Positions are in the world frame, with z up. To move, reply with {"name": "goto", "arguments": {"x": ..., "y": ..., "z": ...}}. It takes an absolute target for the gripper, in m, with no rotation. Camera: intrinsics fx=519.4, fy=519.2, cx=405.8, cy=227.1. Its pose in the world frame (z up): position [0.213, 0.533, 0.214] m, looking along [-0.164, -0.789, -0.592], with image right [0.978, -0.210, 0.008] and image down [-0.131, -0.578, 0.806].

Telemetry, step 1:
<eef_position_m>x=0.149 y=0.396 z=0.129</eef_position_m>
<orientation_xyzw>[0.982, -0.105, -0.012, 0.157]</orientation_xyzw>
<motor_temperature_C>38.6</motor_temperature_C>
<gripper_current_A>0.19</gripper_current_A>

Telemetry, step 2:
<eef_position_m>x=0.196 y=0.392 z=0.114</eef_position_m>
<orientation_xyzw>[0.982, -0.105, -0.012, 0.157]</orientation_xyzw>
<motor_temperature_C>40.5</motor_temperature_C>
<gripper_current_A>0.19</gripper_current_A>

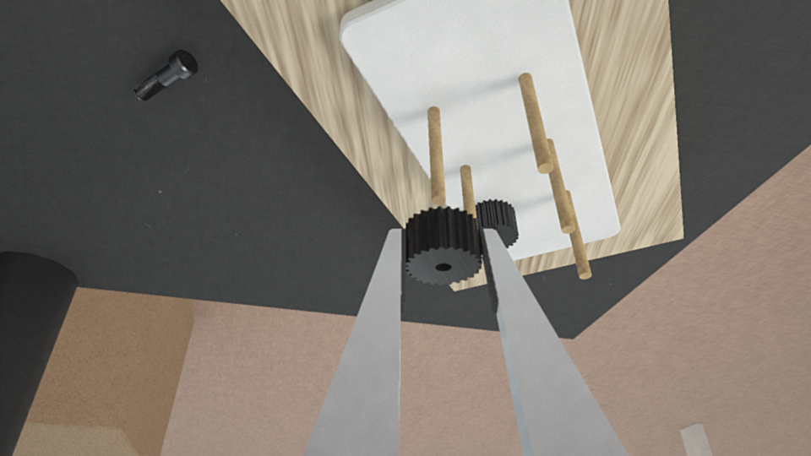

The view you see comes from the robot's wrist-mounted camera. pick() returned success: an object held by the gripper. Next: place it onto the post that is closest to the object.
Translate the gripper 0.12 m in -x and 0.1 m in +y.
{"name": "goto", "arguments": {"x": 0.076, "y": 0.492, "z": 0.114}}

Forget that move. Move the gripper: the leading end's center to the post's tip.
{"name": "goto", "arguments": {"x": 0.195, "y": 0.391, "z": 0.101}}

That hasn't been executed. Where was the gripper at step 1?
x=0.149 y=0.396 z=0.129
